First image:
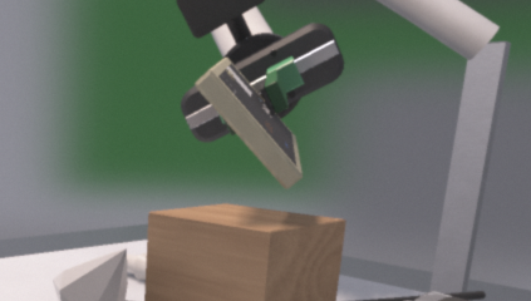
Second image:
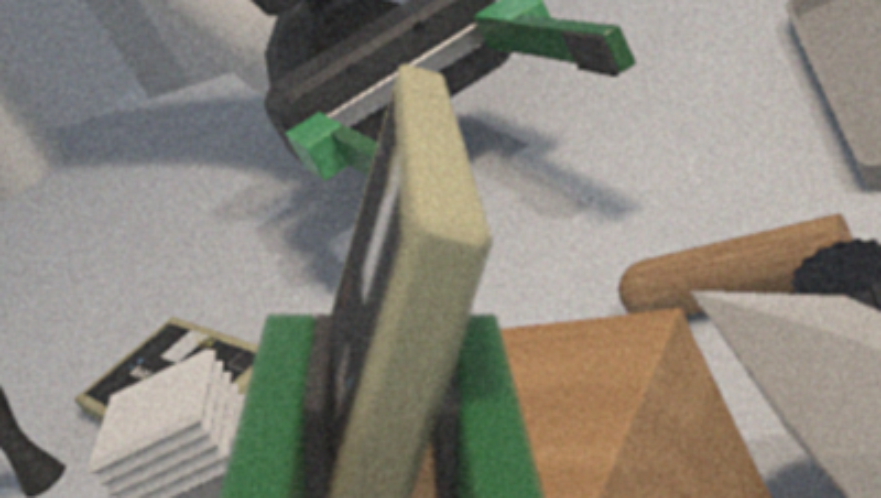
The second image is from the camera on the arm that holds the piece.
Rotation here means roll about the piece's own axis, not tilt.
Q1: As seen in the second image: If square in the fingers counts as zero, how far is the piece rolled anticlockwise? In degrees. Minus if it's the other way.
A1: -15
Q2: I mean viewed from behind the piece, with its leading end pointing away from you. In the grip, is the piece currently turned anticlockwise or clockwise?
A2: clockwise
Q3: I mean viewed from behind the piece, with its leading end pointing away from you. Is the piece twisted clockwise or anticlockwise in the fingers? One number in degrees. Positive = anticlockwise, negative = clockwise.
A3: -15
